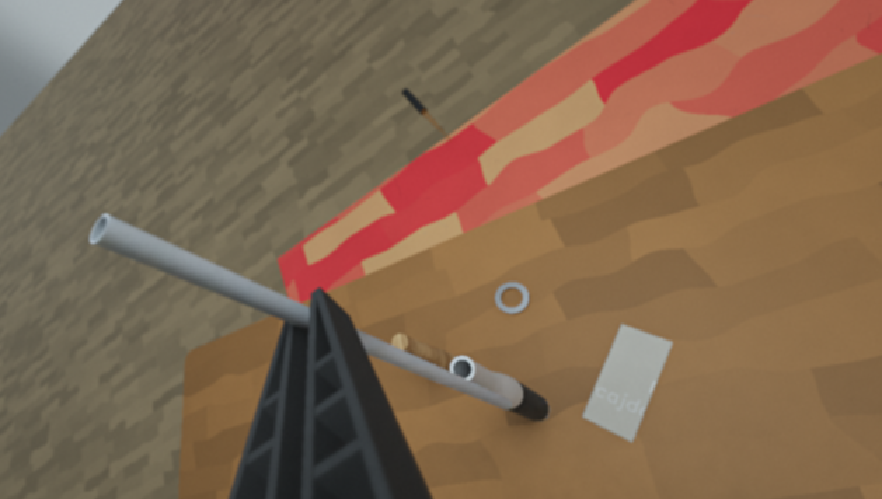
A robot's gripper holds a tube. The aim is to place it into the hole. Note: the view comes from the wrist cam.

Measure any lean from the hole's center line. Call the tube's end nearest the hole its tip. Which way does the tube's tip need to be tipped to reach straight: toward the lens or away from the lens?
Away from the lens, by 4°.

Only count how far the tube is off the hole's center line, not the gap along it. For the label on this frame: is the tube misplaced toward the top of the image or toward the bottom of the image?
Bottom

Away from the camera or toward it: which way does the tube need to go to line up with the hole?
away
